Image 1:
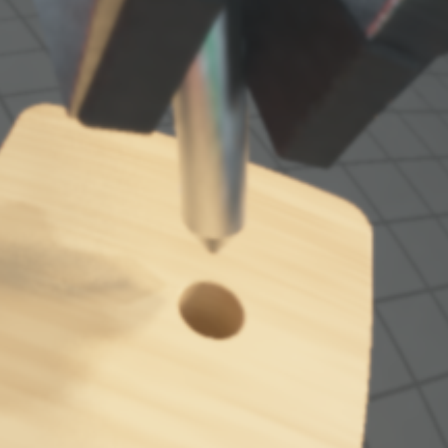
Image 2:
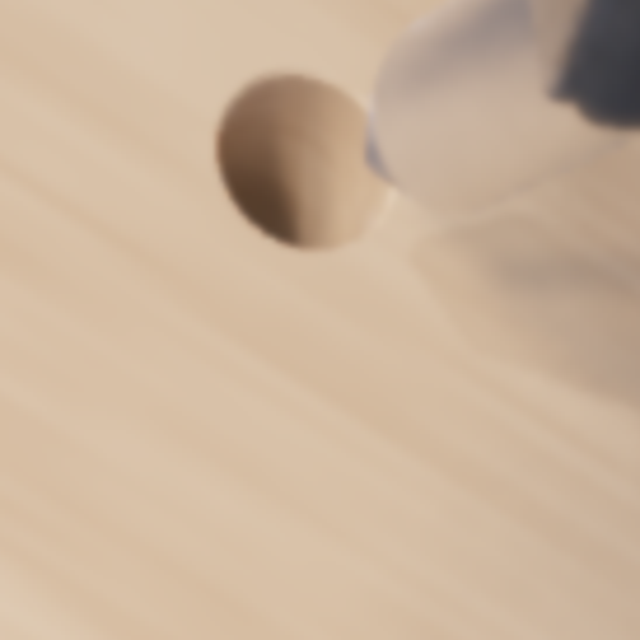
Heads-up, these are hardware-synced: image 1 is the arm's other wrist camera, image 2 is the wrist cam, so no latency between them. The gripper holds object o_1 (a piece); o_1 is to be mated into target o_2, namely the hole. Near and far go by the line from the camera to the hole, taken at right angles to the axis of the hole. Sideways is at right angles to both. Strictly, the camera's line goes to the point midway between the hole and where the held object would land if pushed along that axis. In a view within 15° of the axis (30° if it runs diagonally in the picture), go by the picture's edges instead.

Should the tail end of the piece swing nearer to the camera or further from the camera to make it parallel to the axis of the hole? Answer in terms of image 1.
Nearer
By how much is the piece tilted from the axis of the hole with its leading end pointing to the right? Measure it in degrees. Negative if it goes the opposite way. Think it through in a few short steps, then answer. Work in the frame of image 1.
Leading end at (213, 249)
30 mm back along its center line: (206, 53)
If it were straight, that would be at (269, 76)
The difference has a component of 68.2 px to the left
At about 8.63 px/mm, that's 68.2 / 8.63 = 7.9 mm
Its tail end leans asin(7.9 / 30) = 15° that way, so its leading end points to the right
So: 15
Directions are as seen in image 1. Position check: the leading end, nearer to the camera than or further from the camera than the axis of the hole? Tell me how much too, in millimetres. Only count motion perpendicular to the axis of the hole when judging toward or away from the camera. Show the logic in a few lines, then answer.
Image 1: leading end at (213, 249), hole at (211, 309)
Image 2: leading end at (381, 155), hole at (307, 159)
Let g be the gap along the axis, d the offset away from image 1's camera, and s the offset to the right in image 1
s ≈ -3.1 mm
In image 1 it looks 8.0 mm out along the axis: 0.66 g + 0.75 d + 0.02 s = 8.0
In image 2 it looks 2.3 mm out along the axis: 0.62 g - 0.78 d + 0.01 s = 2.3
Solving: g = 8.2 mm, d = 3.5 mm
So: Further, 3.5 mm
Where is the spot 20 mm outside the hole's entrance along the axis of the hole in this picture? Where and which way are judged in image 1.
(250, 215)
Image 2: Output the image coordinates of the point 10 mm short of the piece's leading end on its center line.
(512, 83)
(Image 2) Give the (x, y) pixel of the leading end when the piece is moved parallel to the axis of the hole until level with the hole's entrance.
(316, 236)
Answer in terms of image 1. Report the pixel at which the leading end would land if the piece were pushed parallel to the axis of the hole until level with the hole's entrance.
(199, 284)
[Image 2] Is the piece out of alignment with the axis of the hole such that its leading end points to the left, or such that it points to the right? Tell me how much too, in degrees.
Left, 15°
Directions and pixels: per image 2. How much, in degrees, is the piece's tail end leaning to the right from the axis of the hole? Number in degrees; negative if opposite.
15
